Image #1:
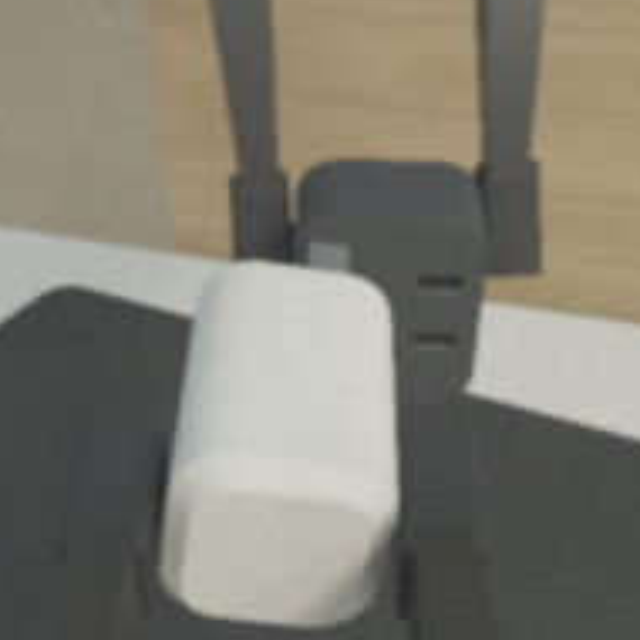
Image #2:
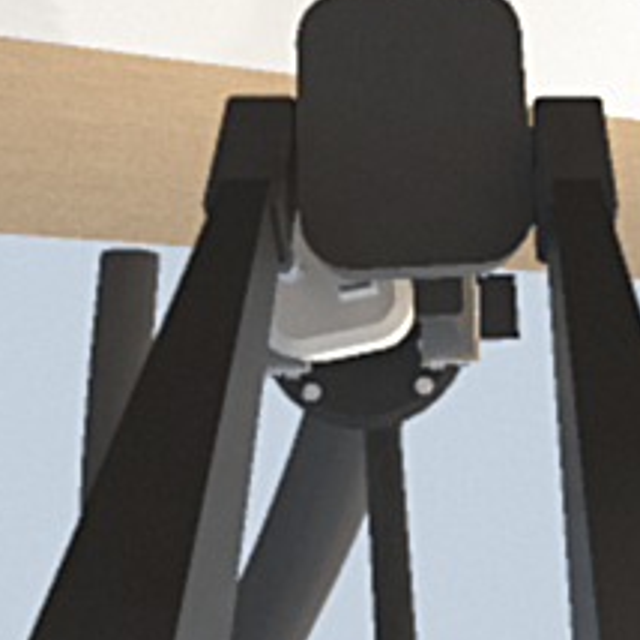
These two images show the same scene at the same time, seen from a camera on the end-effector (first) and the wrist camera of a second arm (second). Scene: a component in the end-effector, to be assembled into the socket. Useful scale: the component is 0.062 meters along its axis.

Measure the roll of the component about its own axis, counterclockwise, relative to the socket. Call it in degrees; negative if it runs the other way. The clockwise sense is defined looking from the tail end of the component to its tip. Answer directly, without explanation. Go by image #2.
-8.6
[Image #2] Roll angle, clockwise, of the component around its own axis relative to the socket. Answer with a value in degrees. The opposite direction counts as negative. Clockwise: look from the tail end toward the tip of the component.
8.6
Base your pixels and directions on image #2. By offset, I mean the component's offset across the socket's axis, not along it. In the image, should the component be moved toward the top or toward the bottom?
Top
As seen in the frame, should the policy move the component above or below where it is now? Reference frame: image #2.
Above
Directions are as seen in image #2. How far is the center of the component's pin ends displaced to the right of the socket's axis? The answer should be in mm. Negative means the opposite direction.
-19.3
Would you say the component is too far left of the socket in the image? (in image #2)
Yes
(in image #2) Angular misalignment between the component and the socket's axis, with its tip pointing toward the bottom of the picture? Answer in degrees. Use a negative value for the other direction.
0.0
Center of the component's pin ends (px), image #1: (291, 274)
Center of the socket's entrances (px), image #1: (407, 313)
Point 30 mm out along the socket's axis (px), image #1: (414, 427)
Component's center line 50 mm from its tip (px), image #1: (278, 494)
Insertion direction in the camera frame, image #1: [0.01, -0.66, 0.75]
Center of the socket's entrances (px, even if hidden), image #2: (436, 150)
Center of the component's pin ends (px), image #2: (318, 255)
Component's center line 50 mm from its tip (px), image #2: (339, 279)
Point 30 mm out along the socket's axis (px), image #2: (434, 182)
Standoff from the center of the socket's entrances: 9.5 mm
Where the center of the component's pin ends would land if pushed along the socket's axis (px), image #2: (313, 248)
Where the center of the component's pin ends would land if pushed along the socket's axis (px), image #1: (293, 242)
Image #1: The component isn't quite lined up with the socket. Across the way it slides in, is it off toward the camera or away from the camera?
toward
